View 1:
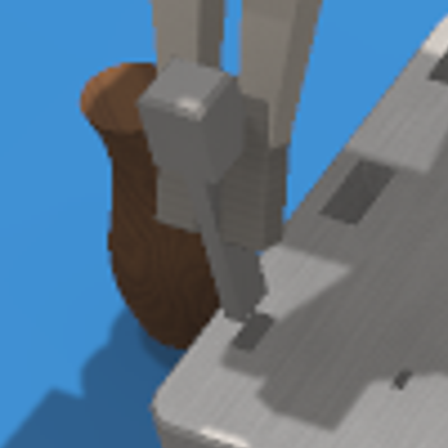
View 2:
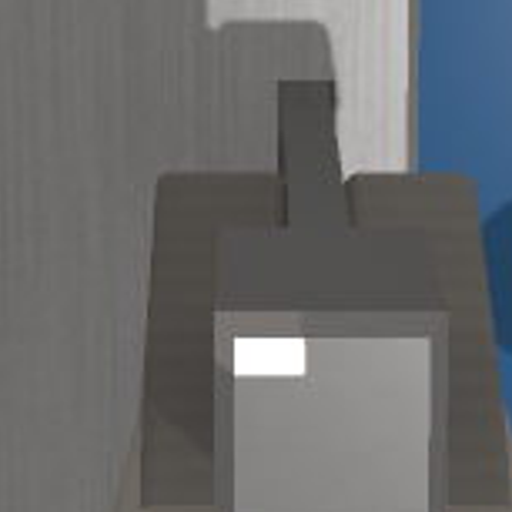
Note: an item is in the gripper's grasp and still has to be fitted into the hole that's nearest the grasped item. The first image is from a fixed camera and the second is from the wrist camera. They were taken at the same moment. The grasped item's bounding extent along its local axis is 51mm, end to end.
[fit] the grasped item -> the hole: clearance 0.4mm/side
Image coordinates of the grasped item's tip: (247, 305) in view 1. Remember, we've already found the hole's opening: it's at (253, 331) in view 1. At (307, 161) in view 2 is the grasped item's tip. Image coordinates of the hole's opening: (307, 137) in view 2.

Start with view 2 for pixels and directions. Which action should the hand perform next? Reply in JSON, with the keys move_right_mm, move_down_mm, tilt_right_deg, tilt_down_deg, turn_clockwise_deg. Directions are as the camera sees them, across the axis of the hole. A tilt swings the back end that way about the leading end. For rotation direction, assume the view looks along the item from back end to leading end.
{"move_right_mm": 0.0, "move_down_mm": -0.2, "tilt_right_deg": -1, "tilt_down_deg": 0, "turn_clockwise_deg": 0}

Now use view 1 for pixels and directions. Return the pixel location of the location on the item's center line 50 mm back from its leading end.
(186, 90)

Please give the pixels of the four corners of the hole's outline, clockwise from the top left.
(255, 310), (277, 317), (251, 352), (228, 345)

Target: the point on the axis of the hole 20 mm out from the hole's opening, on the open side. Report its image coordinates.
(231, 250)

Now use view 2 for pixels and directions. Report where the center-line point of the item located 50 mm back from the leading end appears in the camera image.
(330, 420)

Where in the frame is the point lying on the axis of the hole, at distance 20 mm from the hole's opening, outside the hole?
(310, 208)

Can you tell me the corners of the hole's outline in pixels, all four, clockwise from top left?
(278, 80), (335, 80), (335, 192), (278, 192)

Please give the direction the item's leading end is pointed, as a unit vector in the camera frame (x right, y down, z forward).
[0.00, -0.14, 0.99]

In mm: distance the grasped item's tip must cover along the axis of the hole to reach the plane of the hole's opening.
6.4 mm

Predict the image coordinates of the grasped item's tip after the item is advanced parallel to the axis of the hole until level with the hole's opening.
(306, 140)

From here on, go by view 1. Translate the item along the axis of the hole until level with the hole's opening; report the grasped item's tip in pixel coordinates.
(253, 330)

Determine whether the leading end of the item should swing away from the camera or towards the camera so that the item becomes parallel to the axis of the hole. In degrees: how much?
0 deg
